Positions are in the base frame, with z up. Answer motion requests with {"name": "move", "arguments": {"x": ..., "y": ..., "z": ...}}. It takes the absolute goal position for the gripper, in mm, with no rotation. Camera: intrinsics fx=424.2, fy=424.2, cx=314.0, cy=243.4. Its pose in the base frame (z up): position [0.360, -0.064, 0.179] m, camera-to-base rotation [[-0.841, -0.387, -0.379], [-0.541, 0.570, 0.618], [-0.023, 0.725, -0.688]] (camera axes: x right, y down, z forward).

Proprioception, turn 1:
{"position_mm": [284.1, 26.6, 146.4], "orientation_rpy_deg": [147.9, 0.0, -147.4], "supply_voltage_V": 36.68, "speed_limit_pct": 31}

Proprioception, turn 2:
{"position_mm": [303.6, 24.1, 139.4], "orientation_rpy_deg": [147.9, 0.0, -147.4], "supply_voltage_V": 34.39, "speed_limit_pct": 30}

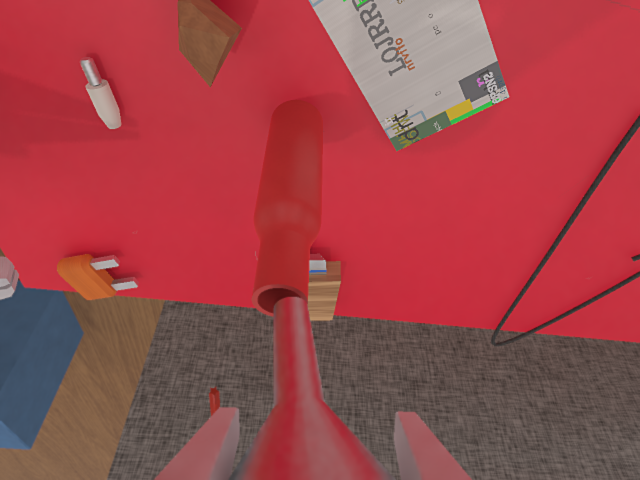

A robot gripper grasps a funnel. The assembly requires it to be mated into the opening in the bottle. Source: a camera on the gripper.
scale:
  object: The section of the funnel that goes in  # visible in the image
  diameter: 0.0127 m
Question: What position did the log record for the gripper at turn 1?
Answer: [284.1, 26.6, 146.4]
